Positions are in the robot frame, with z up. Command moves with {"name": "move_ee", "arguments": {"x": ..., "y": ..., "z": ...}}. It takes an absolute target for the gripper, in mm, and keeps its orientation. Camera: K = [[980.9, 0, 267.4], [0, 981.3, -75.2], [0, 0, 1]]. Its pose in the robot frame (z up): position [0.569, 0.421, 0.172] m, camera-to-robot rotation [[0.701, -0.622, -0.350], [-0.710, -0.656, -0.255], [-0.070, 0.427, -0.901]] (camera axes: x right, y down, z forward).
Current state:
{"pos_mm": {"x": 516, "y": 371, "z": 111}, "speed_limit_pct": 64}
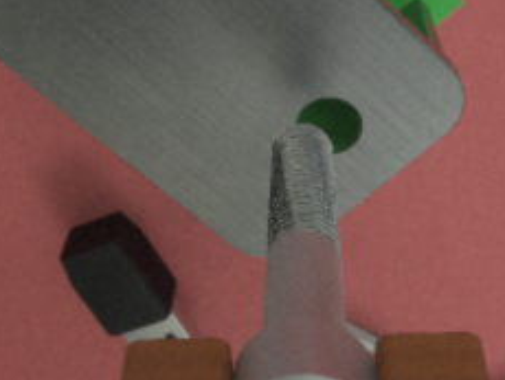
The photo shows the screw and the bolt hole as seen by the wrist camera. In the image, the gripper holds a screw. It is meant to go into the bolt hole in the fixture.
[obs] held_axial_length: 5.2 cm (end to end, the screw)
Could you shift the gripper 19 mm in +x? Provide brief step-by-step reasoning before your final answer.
Now at {"x": 516, "y": 371, "z": 111}
Move by {"x": 19, "y": 0, "z": 0}
x: 516 + 19 = 535
y: 371 + 0 = 371
z: 111 + 0 = 111
Answer: {"name": "move_ee", "arguments": {"x": 535, "y": 371, "z": 111}}
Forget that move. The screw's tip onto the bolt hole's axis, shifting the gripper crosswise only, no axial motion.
{"name": "move_ee", "arguments": {"x": 517, "y": 367, "z": 111}}
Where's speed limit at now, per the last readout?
64%
